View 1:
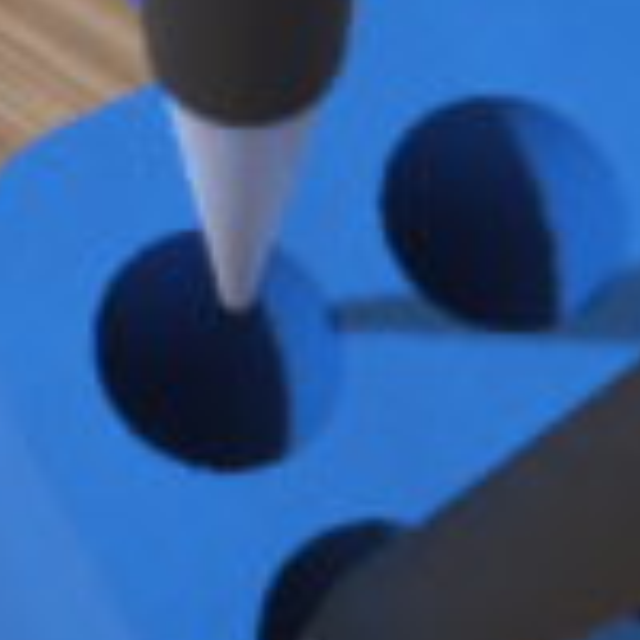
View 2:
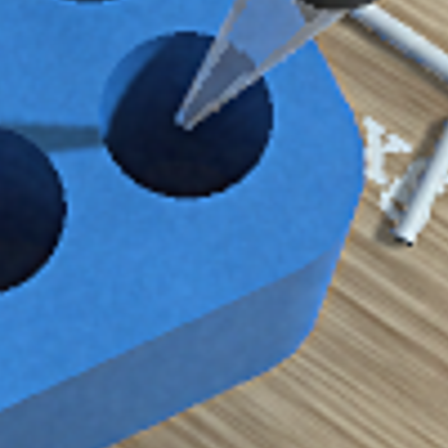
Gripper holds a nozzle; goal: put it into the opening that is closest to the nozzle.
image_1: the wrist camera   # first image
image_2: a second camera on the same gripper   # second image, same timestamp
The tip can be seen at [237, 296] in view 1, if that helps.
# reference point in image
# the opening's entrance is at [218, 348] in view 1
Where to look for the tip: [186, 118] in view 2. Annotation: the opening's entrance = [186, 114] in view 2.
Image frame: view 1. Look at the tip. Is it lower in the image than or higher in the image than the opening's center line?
Higher
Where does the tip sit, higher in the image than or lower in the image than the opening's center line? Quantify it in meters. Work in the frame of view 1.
Higher, 0.002 m
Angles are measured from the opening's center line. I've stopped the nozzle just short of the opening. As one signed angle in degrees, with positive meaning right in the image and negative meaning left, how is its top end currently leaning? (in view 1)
-12°
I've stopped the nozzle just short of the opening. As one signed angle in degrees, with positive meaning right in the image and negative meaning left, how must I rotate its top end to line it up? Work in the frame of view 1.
12°
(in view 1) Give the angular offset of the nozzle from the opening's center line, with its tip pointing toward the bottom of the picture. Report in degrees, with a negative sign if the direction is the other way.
1
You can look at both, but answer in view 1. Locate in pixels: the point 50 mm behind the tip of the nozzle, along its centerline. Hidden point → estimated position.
[245, 33]
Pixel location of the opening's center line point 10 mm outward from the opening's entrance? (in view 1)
[252, 310]
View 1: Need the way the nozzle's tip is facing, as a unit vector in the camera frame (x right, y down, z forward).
[0.20, 0.32, 0.92]
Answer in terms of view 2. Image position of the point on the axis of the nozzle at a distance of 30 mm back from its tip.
[266, 24]
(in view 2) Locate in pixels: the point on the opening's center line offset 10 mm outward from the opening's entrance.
[188, 84]
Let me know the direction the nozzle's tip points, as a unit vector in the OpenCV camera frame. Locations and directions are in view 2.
[-0.20, 0.30, 0.93]
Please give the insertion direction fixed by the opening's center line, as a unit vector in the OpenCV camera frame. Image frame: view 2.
[0.00, 0.32, 0.95]
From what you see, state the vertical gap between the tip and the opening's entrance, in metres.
0.006 m
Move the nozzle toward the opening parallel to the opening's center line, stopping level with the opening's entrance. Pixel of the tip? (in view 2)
[185, 135]
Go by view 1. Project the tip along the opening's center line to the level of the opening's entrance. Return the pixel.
[218, 318]
